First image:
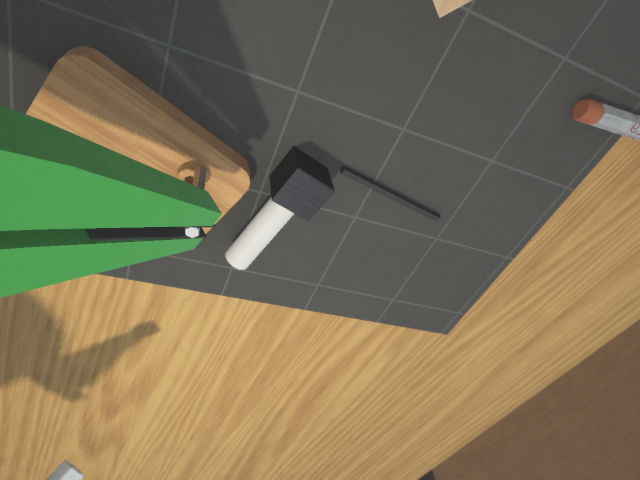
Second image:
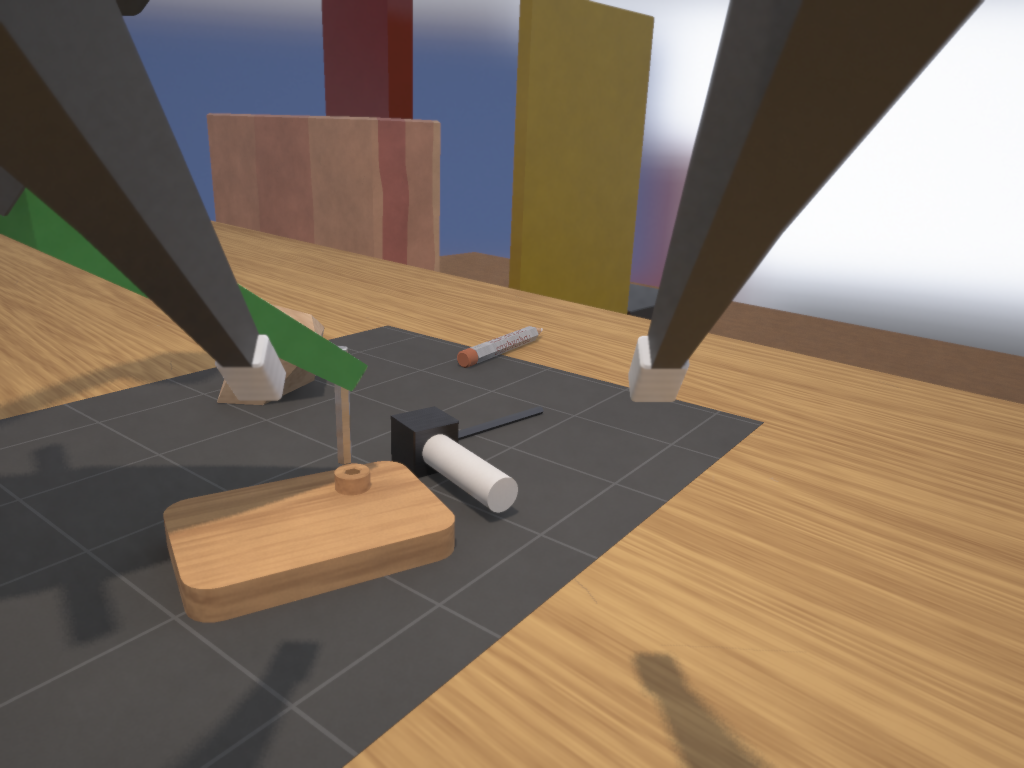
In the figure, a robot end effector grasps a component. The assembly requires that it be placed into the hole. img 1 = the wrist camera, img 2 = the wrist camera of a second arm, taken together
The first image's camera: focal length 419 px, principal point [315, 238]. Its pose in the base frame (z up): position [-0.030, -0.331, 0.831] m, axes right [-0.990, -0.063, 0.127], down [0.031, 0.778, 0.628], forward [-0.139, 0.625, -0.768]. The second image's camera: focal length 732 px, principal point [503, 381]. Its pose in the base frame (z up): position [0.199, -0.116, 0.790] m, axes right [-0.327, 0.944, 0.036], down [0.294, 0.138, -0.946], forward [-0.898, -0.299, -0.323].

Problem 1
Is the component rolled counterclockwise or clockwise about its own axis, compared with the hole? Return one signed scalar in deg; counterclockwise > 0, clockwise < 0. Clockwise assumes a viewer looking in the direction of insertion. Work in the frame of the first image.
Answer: +5

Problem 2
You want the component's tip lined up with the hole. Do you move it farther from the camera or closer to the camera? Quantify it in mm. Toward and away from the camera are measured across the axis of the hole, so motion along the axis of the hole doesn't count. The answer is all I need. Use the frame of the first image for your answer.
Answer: 6.8 mm farther

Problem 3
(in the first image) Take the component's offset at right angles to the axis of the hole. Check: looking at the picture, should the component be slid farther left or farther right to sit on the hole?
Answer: Farther left

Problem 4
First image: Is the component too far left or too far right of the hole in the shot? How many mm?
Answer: Right, 3.2 mm

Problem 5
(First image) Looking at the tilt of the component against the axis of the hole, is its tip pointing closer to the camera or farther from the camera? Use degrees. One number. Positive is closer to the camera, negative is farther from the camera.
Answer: -1

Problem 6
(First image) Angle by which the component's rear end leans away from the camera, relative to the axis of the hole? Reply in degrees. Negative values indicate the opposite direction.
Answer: -1

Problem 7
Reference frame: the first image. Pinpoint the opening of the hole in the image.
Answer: [190, 182]

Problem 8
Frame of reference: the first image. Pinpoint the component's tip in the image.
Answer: [201, 170]

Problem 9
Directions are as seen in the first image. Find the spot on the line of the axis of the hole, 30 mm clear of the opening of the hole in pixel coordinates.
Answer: [182, 225]

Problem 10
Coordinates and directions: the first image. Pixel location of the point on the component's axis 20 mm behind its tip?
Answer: [197, 196]

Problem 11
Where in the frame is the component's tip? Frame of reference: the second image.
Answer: [345, 461]

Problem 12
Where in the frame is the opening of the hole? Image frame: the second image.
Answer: [352, 470]

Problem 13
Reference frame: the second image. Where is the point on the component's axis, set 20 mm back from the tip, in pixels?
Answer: [342, 409]

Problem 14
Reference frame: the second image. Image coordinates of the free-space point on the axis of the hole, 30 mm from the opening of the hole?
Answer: [349, 389]

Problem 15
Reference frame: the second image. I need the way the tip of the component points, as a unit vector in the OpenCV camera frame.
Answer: [-0.03, 0.95, 0.31]

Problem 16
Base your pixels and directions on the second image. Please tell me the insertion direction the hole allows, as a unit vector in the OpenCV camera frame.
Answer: [-0.04, 0.95, 0.32]

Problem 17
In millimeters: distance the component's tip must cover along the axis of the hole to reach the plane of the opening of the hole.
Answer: 0.2 mm

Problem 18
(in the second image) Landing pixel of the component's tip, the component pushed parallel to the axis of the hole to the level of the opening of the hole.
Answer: [345, 462]

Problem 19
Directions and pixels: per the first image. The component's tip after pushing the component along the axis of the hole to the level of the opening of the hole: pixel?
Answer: [201, 169]

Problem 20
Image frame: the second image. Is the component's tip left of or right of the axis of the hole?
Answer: Left

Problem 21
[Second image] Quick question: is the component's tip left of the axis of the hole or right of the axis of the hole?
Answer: Left

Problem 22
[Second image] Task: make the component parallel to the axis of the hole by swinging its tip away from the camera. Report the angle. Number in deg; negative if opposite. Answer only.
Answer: +1

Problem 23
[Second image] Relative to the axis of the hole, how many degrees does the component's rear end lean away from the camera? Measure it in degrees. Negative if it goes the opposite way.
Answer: +1
